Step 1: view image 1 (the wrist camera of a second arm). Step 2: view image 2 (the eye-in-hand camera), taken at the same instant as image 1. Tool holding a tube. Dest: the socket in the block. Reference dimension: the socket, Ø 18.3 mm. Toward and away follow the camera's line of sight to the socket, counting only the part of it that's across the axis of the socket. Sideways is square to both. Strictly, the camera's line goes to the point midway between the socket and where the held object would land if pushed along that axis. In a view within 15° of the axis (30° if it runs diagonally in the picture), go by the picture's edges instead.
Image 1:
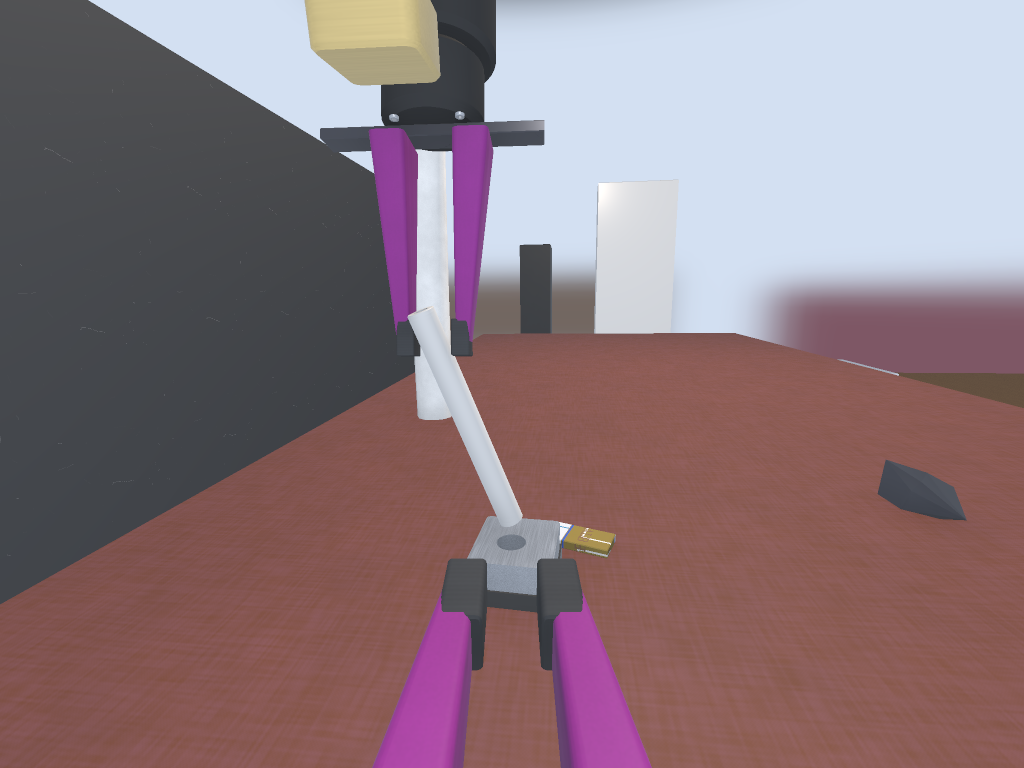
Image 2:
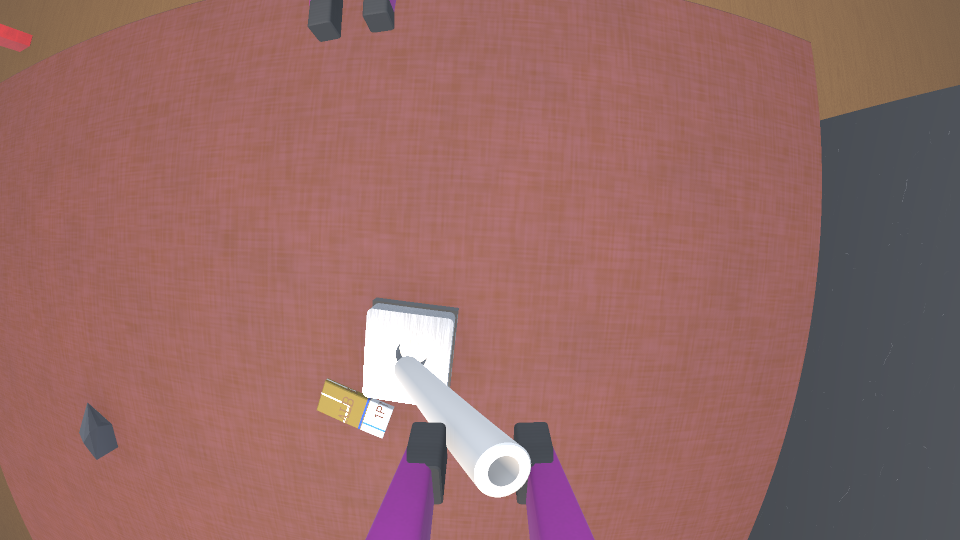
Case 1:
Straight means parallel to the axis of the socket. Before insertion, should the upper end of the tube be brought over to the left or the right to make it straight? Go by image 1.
right
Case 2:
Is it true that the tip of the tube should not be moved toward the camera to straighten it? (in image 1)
No
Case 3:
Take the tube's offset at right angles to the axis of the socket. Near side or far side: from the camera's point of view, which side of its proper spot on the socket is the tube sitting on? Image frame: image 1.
Far side
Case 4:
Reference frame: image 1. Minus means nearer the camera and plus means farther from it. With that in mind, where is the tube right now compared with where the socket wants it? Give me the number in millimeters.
+4 mm
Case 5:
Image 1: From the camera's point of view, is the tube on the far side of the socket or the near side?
The far side
